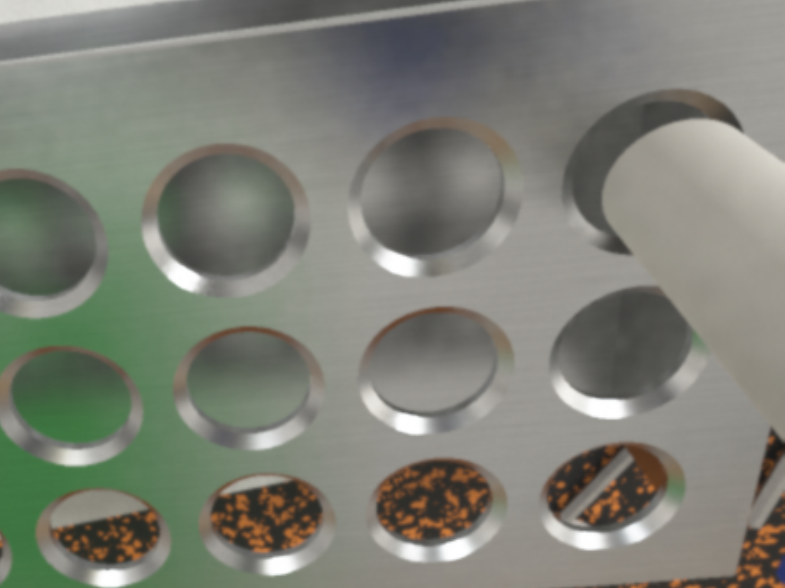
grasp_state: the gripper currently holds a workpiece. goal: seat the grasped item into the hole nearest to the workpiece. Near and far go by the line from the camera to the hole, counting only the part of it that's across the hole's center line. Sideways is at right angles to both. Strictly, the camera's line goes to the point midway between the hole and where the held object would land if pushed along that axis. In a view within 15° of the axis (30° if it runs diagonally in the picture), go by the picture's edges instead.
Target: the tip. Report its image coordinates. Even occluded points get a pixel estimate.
(672, 181)
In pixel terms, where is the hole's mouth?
(653, 176)
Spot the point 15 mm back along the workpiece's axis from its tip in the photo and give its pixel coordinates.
(745, 250)
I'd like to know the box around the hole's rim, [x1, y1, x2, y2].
[577, 104, 730, 242]
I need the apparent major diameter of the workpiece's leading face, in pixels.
143 px
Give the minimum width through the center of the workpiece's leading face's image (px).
102 px
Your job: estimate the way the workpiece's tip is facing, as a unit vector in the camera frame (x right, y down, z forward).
[0.05, -0.52, 0.85]
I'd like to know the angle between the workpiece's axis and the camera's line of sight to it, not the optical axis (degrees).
38.6°
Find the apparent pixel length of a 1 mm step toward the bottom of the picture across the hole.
9.1
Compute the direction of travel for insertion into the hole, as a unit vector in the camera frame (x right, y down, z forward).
[0.02, -0.43, 0.90]
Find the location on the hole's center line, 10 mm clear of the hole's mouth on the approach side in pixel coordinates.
(701, 209)
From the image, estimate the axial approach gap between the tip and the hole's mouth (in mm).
2.6 mm
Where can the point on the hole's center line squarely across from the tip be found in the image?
(664, 184)
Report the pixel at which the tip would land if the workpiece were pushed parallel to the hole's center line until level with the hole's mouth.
(660, 173)
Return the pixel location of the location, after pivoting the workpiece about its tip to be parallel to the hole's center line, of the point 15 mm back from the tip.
(756, 236)
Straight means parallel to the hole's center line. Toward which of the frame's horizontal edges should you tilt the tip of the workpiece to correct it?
Toward the bottom edge
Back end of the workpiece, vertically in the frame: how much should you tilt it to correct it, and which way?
6.1°, up
